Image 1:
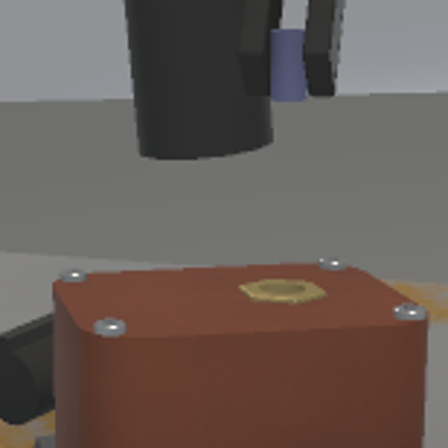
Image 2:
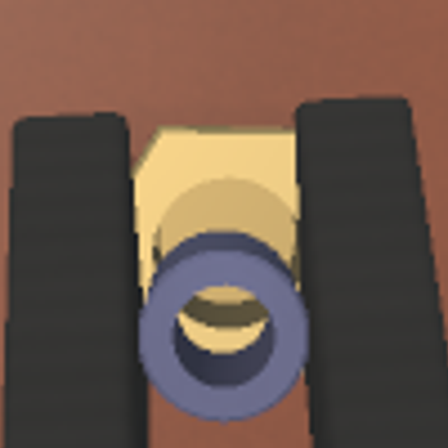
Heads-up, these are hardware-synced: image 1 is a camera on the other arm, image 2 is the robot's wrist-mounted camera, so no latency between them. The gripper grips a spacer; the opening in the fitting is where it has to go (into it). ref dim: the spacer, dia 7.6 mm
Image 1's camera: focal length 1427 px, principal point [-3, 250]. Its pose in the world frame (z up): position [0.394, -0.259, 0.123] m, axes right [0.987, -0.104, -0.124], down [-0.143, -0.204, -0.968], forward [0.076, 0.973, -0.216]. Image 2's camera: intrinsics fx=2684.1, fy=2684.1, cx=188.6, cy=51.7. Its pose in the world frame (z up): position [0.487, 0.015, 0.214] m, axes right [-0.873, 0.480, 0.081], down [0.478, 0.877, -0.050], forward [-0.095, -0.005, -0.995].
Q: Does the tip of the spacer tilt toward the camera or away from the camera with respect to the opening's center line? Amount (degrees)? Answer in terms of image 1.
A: 0°
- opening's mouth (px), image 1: [282, 288]
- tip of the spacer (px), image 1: [288, 99]
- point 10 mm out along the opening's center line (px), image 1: [283, 241]
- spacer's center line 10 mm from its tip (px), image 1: [289, 50]
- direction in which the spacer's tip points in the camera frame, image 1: [0.02, 0.98, 0.21]
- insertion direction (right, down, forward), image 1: [0.02, 0.98, 0.21]
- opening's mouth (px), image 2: [228, 253]
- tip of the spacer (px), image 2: [222, 306]
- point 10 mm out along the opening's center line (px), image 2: [229, 265]
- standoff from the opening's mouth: 39.9 mm
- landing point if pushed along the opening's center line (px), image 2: [219, 248]
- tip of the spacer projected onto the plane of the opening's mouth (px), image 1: [284, 288]
